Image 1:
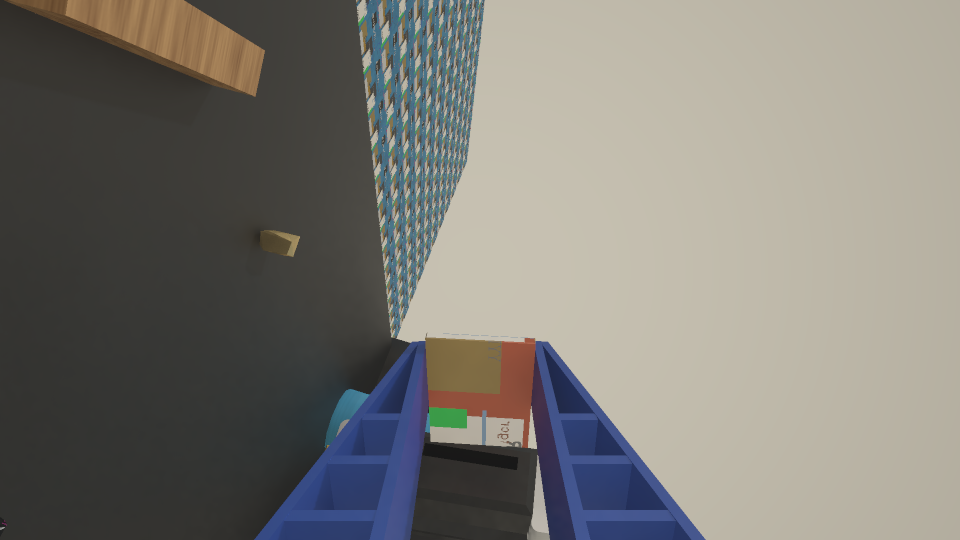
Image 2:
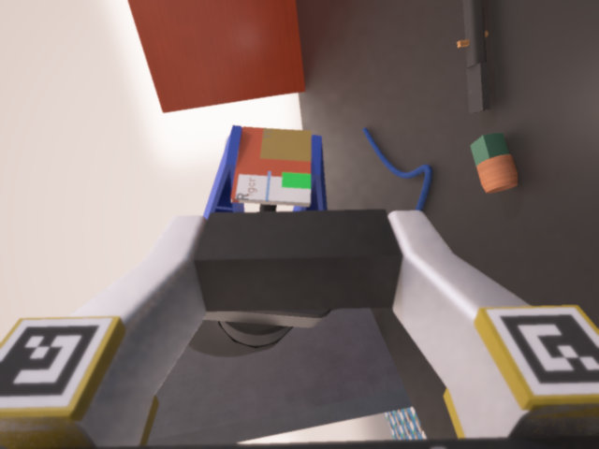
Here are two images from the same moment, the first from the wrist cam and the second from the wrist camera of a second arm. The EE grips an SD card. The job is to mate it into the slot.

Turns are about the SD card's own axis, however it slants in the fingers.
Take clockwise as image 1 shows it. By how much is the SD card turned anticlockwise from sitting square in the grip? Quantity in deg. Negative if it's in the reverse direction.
-4
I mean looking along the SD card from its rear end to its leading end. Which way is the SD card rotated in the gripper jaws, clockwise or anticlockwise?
Clockwise
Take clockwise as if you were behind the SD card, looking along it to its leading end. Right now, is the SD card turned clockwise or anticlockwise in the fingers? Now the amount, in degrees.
4° clockwise
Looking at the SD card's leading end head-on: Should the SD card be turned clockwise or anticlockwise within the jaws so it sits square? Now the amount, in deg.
4° clockwise
